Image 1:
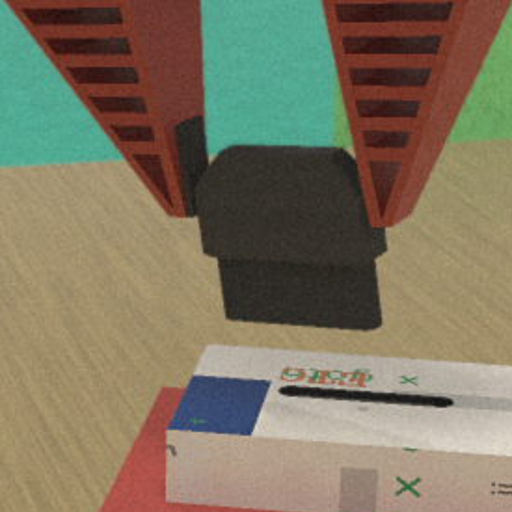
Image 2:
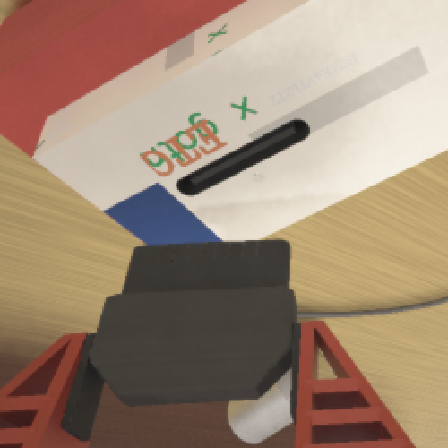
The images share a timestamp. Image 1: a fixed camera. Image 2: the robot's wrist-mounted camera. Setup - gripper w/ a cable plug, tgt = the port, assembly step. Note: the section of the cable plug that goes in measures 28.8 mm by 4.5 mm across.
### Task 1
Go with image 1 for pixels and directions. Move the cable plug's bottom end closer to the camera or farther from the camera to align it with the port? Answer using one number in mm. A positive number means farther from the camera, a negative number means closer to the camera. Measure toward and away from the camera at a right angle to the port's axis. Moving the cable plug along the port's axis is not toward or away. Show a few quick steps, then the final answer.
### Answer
Image 1: leading end at [302, 321], port at [365, 396]
Image 2: leading end at [213, 248], port at [242, 159]
Let g be the gap along the axis, d the offset away from image 1's camera, and s the offset to the right in image 1
s ≈ -10.8 mm
In image 1 it looks 11.6 mm out along the axis: 0.93 g + 0.37 d + 0.01 s = 11.6
In image 2 it looks 16.3 mm out along the axis: 0.61 g - 0.63 d - 0.48 s = 16.3
Solving: g = 14.2 mm, d = -3.9 mm
Answer: 3.9

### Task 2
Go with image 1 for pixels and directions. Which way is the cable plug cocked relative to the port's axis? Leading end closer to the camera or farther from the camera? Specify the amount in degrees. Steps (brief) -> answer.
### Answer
If it were straight, the cable plug would be seen about 70° from end-on
It's seen about 71° from end-on
Its back end leans 71 - 70 = 1° farther from the camera, so its leading end points closer to the camera
Answer: Closer, 1°

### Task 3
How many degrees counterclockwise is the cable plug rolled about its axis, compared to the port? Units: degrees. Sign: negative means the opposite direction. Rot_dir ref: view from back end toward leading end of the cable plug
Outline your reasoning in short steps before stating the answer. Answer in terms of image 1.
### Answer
Across its leading end, its midline runs from [229, 315] to [379, 327]
Matched to the port, that would run from [216, 328] to [389, 314]
So it's rolled about 24° clockwise
Answer: -24

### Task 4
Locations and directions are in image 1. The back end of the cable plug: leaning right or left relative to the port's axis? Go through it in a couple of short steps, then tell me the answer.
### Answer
Leading end at [302, 321]
20 mm back along its center line: [287, 203]
If it were straight, that would be at [306, 202]
The difference has a component of 19.5 px left
At about 6.31 px/mm, that's 19.5 / 6.31 = 3.1 mm
Its back end leans asin(3.1 / 20) = 9° that way, so its leading end points right
Answer: Left
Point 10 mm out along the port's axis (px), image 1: [368, 339]
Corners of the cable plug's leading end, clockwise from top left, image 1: [221, 320], [236, 311], [386, 322], [372, 332]
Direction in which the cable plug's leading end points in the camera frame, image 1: [0.12, 0.94, 0.33]
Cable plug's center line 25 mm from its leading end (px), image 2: [193, 374]
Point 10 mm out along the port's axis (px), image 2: [244, 193]
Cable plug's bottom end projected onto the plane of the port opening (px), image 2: [213, 198]
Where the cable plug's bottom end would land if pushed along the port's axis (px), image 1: [300, 402]

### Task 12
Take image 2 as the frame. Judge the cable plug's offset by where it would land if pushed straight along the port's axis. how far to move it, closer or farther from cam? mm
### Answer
closer, 9.9 mm
